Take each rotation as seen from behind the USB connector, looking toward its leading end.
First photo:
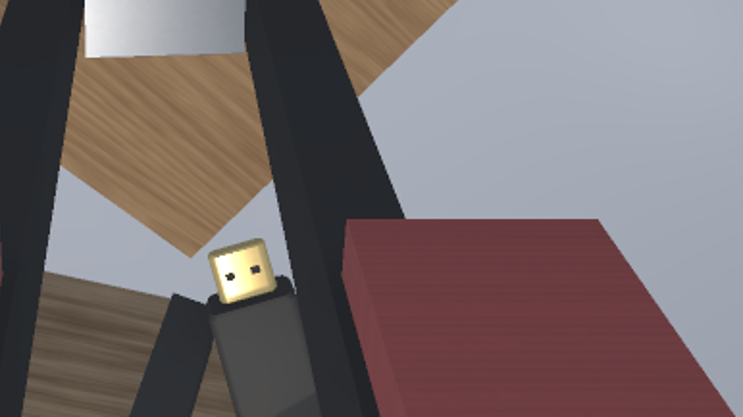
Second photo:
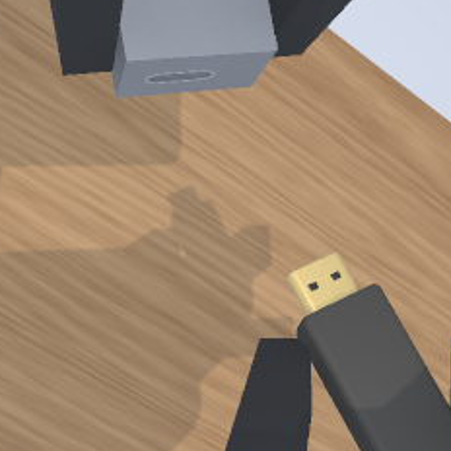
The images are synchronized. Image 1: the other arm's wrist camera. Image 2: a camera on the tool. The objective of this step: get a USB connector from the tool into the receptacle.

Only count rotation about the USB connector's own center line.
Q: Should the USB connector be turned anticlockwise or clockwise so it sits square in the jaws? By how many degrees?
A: Anticlockwise, 16°
